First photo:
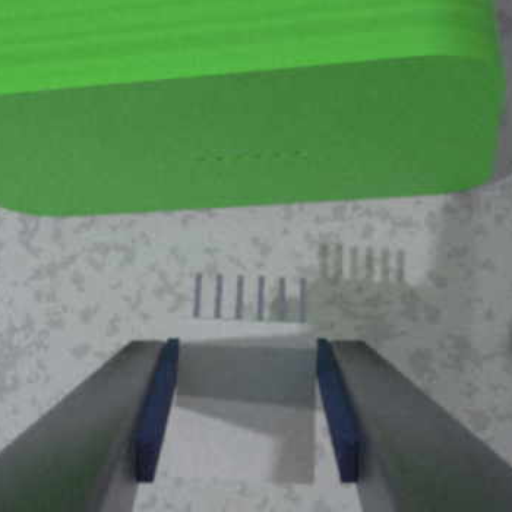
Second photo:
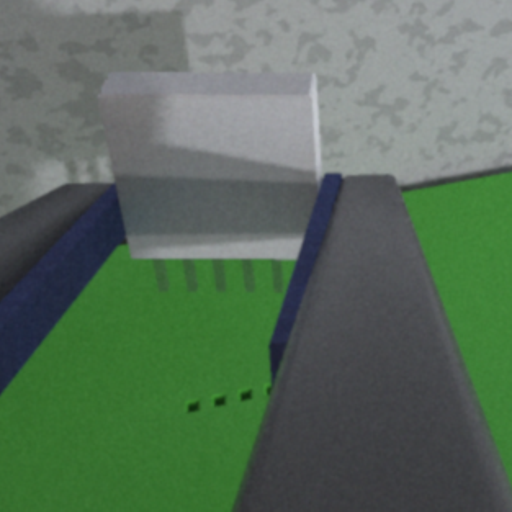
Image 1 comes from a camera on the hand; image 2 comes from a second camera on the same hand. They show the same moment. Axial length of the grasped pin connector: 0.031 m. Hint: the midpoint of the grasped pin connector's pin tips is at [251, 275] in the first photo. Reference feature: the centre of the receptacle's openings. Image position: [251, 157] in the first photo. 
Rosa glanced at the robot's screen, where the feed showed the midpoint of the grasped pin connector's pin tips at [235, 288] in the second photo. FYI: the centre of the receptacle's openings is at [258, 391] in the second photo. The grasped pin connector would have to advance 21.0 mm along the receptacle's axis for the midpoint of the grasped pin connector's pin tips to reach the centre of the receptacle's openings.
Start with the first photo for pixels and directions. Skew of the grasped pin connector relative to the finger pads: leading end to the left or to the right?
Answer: Right
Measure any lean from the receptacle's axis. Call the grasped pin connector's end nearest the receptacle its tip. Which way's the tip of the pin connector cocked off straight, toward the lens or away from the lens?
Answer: Toward
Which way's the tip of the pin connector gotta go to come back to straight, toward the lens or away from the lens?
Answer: Away
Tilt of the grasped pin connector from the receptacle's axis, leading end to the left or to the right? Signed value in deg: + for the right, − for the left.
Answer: 3
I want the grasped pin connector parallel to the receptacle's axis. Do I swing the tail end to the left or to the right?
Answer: Right
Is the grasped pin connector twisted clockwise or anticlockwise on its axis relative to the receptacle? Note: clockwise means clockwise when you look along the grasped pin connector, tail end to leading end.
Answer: Clockwise
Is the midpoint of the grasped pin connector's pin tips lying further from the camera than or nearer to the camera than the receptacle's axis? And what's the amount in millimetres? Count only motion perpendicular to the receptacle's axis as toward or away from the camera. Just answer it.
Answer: 0 mm
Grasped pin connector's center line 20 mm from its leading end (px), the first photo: [245, 403]
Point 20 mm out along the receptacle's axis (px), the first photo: [251, 269]
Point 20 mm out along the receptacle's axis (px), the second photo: [236, 293]
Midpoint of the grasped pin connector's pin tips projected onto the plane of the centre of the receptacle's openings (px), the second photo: [258, 391]
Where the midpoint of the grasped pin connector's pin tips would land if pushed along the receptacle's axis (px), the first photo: [251, 157]
